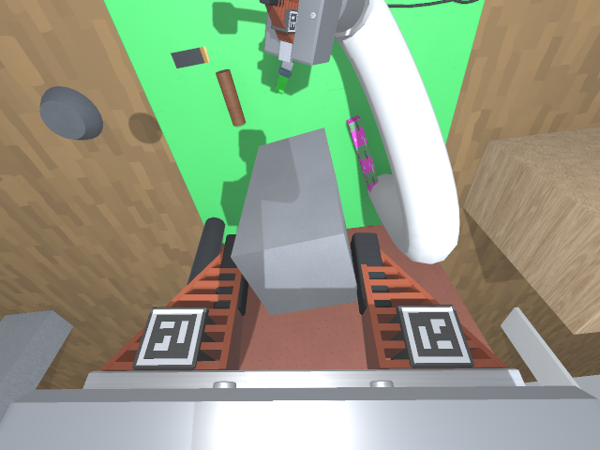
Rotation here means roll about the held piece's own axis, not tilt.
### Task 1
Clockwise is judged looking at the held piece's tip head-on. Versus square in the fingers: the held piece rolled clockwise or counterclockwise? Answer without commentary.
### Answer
clockwise
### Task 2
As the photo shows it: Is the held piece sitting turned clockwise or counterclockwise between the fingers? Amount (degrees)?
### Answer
15.6° counterclockwise
